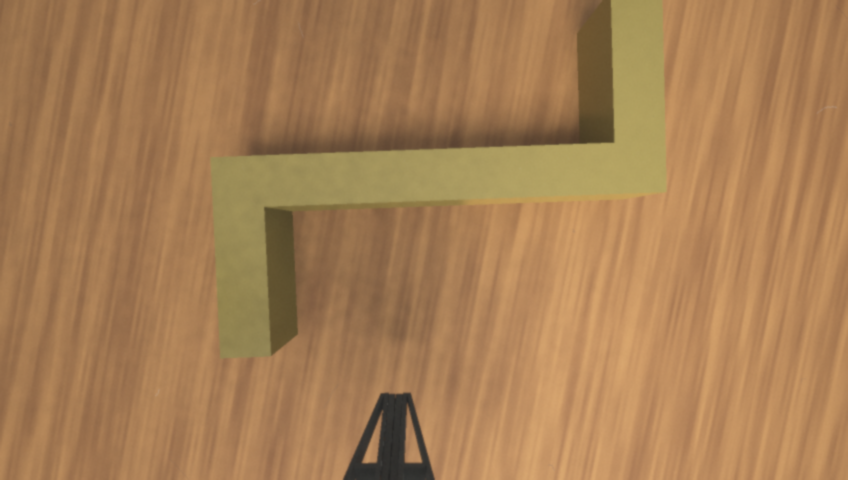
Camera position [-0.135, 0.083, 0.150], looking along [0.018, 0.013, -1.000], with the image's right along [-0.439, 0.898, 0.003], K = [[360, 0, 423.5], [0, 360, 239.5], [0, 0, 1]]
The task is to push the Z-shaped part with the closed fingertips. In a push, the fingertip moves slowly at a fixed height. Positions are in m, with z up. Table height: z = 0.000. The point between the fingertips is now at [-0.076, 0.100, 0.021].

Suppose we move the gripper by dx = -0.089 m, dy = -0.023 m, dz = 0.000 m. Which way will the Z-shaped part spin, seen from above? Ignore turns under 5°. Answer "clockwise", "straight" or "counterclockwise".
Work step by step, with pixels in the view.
The push goes from [396, 397] to [448, 148].
In the view, it goes mostly up.
The center of mass is at [437, 180].
The push's line passes through the center of mass.
Pushing up, through the center of mass, slides it with almost no turn.
Answer: straight

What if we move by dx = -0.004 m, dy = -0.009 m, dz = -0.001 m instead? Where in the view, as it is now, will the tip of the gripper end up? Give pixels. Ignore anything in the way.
[379, 376]

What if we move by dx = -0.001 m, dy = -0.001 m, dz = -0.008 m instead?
[395, 385]

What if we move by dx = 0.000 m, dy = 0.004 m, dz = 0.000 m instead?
[406, 402]
